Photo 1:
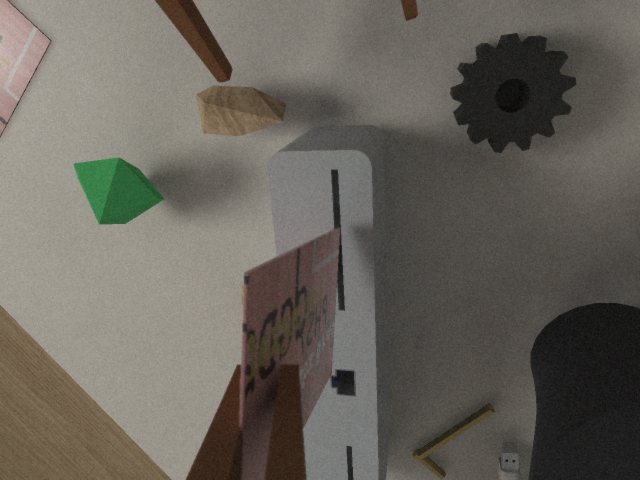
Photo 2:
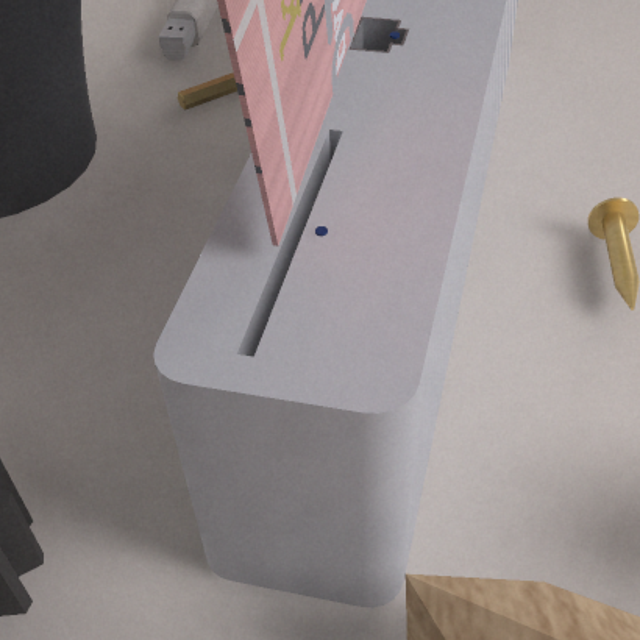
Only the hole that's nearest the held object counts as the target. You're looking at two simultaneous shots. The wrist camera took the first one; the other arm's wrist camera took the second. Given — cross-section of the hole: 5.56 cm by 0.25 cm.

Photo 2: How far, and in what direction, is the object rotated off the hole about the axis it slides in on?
3 degrees clockwise

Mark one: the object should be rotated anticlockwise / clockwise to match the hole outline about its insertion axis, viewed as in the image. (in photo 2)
anticlockwise

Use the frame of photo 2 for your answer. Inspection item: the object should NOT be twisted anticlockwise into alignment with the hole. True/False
False

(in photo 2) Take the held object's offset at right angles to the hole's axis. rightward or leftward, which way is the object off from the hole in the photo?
rightward

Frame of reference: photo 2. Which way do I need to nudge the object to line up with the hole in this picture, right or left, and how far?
Left, 5 mm

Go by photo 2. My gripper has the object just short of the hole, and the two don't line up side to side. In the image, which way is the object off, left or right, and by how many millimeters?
Right, 5 mm

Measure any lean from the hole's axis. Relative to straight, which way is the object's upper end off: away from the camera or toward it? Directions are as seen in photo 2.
Its upper end is off toward the camera.

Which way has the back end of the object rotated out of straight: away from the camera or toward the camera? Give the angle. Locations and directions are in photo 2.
Toward the camera, 15°

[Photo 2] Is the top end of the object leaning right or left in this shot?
Left.

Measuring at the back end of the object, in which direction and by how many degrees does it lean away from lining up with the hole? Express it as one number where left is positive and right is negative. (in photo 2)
+3°

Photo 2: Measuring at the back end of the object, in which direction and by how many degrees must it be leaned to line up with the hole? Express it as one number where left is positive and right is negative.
-3°

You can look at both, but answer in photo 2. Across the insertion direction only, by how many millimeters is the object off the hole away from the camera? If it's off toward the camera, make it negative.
+18 mm
